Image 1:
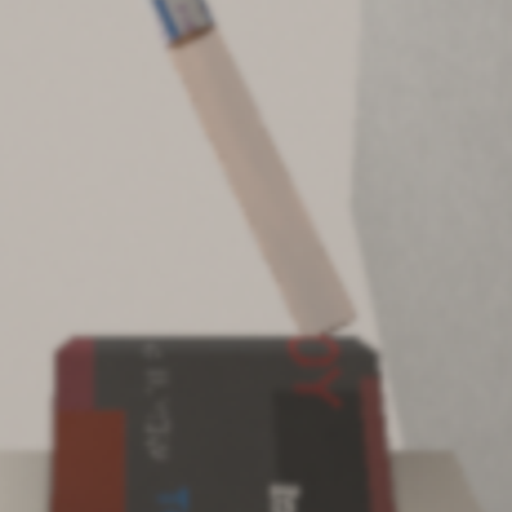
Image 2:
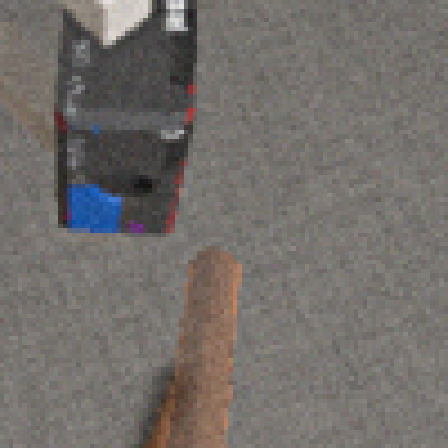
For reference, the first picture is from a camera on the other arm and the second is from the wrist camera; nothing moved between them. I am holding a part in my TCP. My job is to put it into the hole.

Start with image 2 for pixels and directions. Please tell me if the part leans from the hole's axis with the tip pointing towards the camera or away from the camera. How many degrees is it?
Away, 24°
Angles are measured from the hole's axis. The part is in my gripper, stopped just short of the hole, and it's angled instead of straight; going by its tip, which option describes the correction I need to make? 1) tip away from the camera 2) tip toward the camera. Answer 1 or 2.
2
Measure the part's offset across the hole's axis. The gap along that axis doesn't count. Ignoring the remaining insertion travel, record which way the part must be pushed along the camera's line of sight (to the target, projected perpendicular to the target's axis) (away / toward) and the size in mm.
Toward, 20.7 mm
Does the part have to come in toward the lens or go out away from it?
in
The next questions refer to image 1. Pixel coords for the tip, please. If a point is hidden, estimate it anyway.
(331, 330)
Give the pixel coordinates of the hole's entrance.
(213, 344)
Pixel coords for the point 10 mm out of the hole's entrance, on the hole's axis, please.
(210, 269)
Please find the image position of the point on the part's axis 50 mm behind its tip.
(192, 39)
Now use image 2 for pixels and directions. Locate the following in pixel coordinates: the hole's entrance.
(123, 188)
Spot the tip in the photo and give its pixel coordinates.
(214, 265)
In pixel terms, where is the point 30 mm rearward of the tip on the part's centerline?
(201, 392)
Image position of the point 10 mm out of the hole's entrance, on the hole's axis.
(120, 243)
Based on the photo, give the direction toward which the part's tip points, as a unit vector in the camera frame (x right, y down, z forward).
[0.16, -0.60, 0.78]
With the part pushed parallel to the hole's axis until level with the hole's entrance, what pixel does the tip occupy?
(214, 245)
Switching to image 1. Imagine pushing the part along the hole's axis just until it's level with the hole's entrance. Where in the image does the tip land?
(333, 358)
